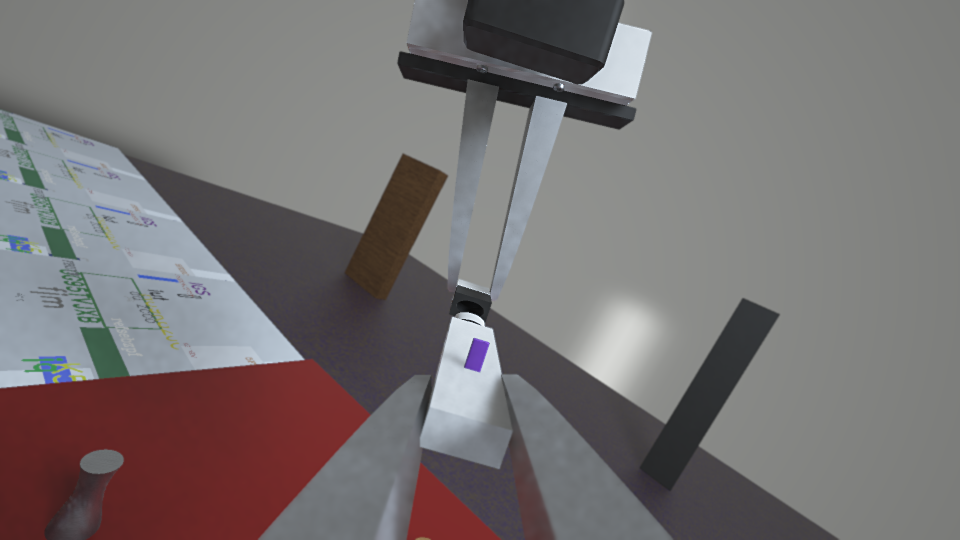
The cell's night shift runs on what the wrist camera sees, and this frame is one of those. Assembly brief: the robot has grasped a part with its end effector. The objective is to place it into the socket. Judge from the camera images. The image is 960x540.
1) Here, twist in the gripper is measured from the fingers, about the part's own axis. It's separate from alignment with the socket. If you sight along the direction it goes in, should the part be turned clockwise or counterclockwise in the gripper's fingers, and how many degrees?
Counterclockwise, 17 degrees
